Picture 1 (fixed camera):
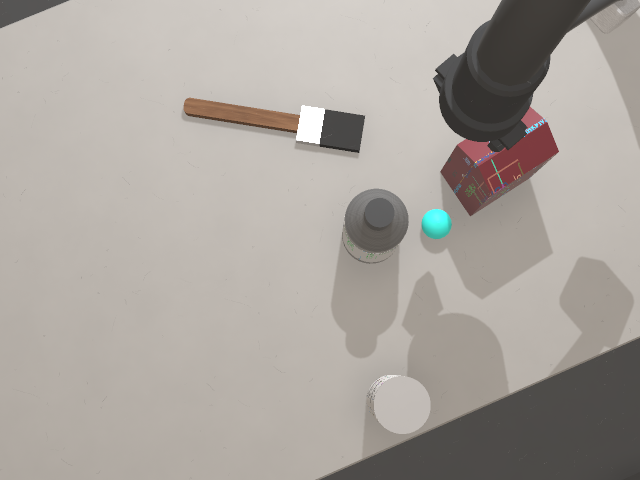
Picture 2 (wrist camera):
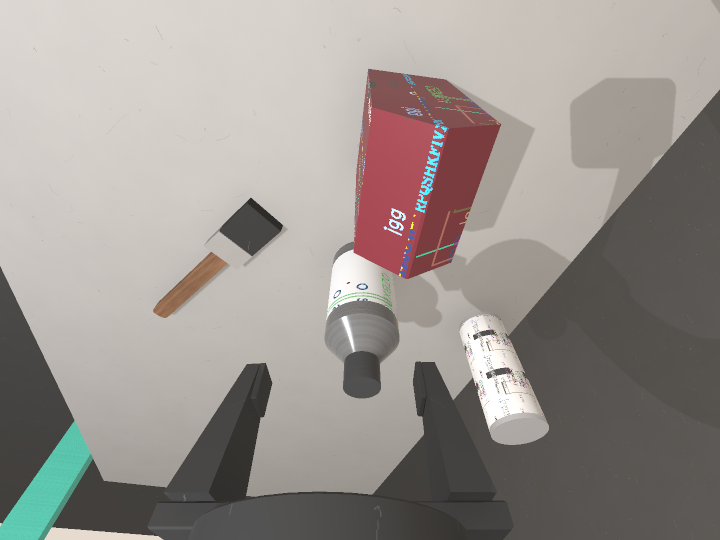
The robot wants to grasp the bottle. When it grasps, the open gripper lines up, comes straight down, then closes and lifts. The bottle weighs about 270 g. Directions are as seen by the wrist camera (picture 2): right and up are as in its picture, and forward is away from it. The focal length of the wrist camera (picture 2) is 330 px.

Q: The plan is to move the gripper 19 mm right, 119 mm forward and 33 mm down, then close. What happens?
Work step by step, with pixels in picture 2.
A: Open fingertips: (338, 366) and (413, 366)
Their height above the table: 137 mm
Way in: clear.
The fingers overlap it by 13 mm from their tips.
Width at the pads: 28 mm
Once gripped, the pads press on it about 10° from head-on.
Weight: about 270 g
Center of mass: (362, 304), 8 mm horizontally from the middle of where it's gripped
The pads can hold that.
Answer: It's held firmly, and lifts cleanly.

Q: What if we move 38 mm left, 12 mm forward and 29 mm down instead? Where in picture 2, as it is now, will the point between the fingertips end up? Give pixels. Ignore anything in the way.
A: (252, 431)

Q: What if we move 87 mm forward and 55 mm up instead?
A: (348, 246)

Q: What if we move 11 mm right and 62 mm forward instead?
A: (366, 337)

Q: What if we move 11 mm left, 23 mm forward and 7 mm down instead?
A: (320, 372)
